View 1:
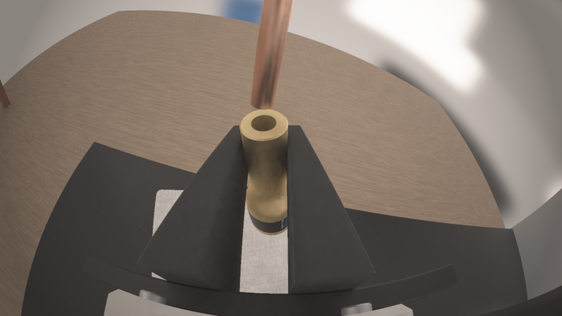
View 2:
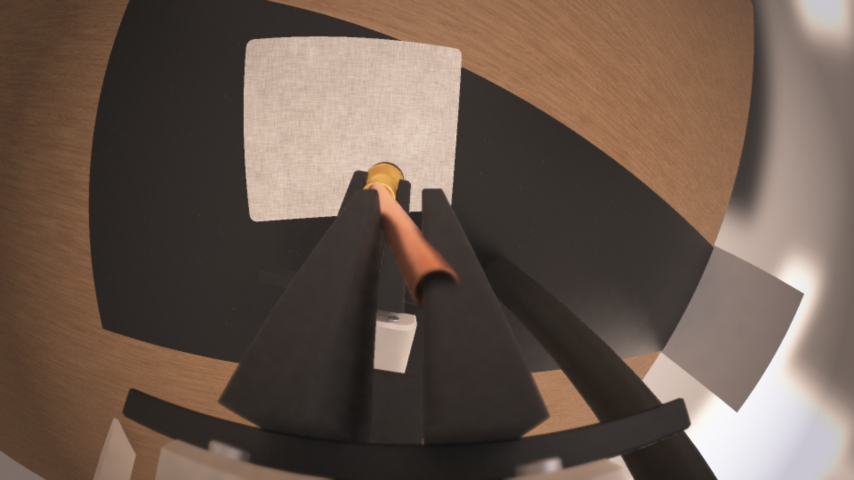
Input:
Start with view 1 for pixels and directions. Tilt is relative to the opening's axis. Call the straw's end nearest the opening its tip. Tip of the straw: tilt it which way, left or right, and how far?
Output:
10° to the right
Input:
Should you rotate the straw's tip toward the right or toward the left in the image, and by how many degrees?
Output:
Toward the right, 10°
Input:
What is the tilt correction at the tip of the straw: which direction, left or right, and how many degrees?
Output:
Right, 10°
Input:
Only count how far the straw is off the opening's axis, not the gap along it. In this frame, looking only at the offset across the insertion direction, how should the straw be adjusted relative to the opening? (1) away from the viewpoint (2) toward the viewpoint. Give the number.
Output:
2
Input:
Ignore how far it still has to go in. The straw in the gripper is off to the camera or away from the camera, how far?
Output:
Away from the camera, 4.2 mm.
